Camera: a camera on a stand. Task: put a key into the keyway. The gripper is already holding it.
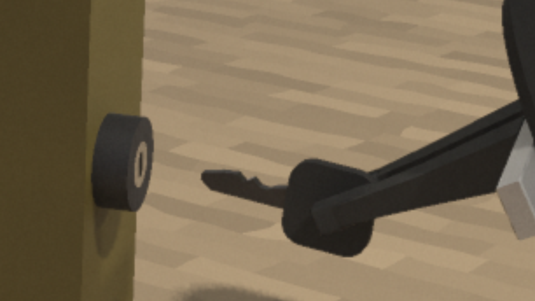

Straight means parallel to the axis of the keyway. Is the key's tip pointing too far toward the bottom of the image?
No
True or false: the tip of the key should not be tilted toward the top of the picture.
True
